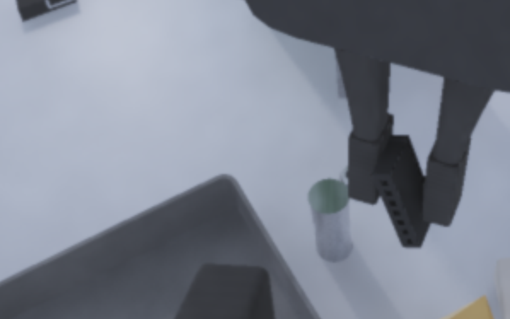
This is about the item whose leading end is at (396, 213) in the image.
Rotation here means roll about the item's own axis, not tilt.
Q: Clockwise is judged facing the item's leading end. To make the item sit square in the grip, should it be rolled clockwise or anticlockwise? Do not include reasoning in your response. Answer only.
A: Clockwise
